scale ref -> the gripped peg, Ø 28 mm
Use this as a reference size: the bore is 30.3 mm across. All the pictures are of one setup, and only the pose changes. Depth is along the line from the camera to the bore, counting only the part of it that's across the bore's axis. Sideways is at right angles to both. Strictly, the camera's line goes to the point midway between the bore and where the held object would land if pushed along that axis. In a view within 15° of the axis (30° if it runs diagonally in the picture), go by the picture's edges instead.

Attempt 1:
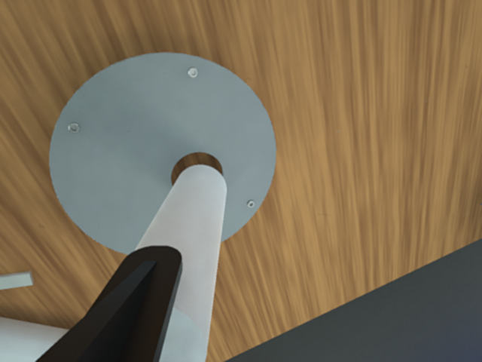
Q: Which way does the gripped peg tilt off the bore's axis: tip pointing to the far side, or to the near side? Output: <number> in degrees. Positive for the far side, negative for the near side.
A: 13
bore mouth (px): [197, 176]
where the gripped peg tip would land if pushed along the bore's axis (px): [197, 181]

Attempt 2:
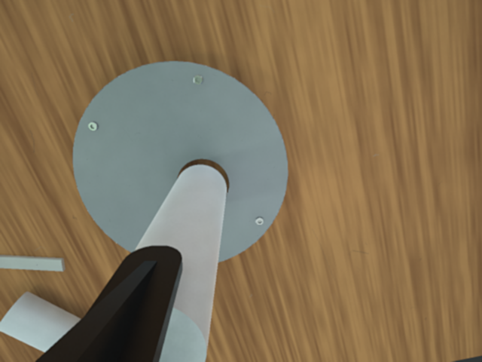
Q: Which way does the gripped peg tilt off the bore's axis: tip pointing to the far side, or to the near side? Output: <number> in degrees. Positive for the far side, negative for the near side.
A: 0
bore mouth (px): [202, 184]
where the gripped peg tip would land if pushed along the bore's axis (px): [202, 184]

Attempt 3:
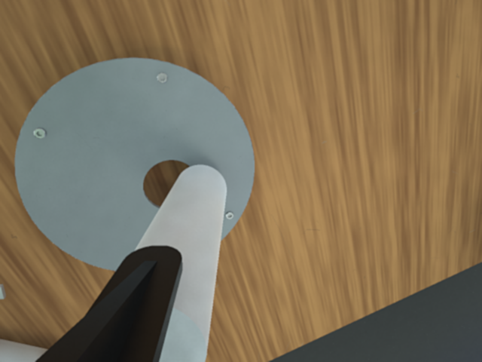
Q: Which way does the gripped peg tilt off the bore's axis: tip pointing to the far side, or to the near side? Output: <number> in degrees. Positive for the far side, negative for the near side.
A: 7
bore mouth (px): [171, 185]
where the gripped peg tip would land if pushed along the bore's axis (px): [199, 184]

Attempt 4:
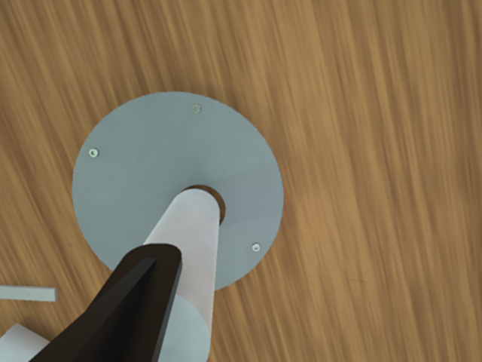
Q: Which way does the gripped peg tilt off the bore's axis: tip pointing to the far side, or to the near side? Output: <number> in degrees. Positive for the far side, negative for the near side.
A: 3
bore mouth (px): [199, 209]
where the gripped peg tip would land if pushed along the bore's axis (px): [196, 210]

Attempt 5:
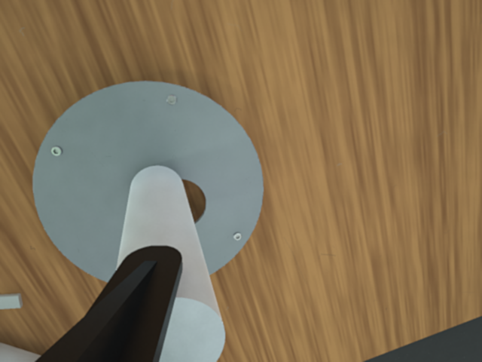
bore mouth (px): [179, 204]
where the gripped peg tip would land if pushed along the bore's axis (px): [157, 189]

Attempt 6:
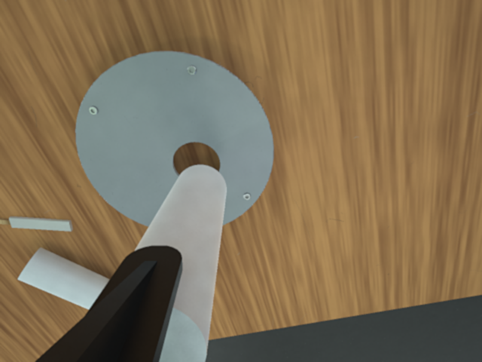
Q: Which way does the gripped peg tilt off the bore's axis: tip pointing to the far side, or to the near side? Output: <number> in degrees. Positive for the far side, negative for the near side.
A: 10
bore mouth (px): [196, 164]
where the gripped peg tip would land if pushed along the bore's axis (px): [206, 164]

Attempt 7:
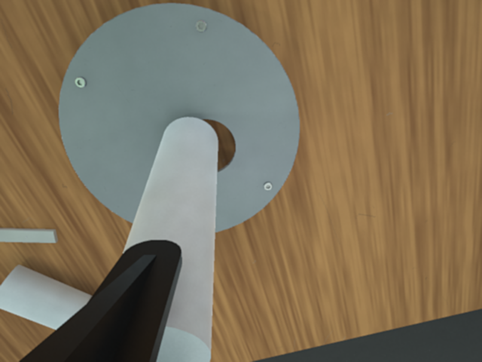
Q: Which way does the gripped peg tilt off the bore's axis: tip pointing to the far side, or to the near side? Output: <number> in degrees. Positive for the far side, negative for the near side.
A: -10
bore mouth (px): [207, 147]
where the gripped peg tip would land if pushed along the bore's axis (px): [191, 140]
